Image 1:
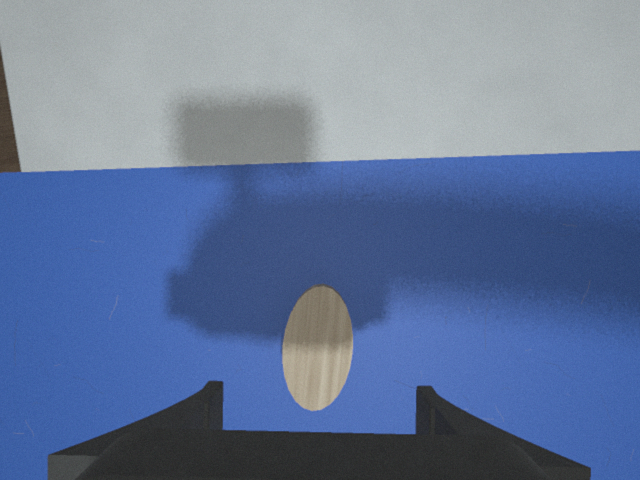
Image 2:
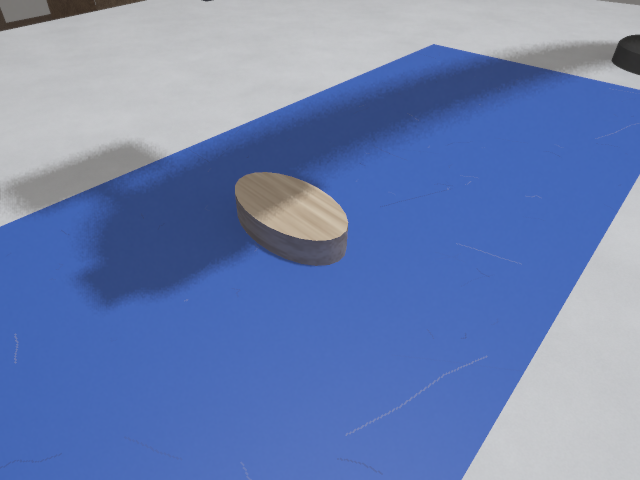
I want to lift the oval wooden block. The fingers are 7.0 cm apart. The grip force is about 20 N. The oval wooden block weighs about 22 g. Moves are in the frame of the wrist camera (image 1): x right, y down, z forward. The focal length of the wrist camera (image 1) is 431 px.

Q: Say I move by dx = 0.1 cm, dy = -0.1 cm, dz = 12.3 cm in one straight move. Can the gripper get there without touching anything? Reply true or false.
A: false
